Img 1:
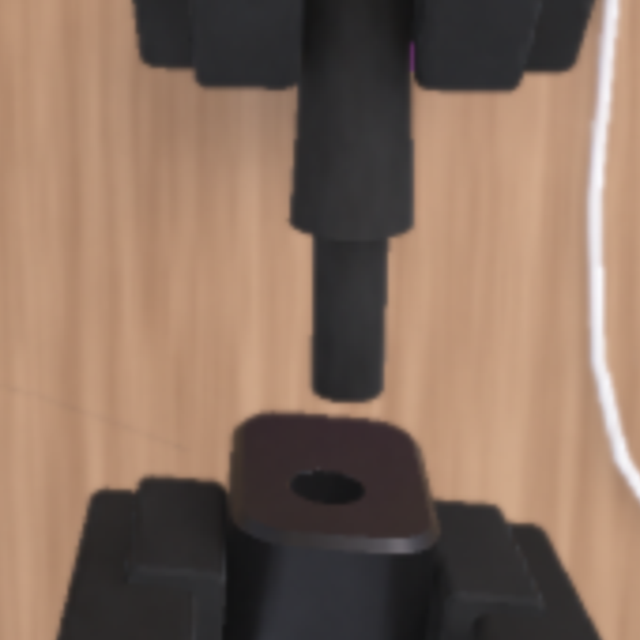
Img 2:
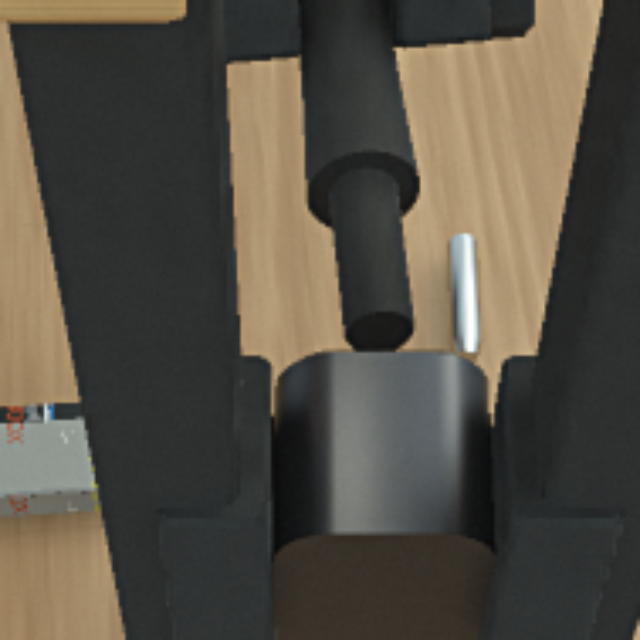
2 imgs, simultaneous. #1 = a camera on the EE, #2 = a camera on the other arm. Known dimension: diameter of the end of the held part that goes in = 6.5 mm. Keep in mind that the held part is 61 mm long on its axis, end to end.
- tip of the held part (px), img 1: (347, 389)
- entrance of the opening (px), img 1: (326, 486)
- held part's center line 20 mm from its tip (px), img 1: (353, 171)
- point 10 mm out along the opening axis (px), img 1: (339, 383)
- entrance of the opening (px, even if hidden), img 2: (371, 413)
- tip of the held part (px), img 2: (379, 333)
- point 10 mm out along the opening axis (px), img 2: (370, 317)
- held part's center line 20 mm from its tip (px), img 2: (358, 155)
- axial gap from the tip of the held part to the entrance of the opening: 9.1 mm
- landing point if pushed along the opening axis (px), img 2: (380, 420)
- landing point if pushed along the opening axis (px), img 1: (336, 482)

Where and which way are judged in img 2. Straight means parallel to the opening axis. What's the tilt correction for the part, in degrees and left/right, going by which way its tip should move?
5° left

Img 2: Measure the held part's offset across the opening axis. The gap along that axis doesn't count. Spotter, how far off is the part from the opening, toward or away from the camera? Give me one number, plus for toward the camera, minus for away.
-1.1 mm

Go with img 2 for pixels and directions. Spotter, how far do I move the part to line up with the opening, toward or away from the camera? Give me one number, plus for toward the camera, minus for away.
+1.1 mm

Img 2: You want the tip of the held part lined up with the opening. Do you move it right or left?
left

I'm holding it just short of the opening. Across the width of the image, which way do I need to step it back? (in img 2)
To the left.

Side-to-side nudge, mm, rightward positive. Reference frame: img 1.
-0.8 mm

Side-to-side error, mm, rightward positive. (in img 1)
0.8 mm
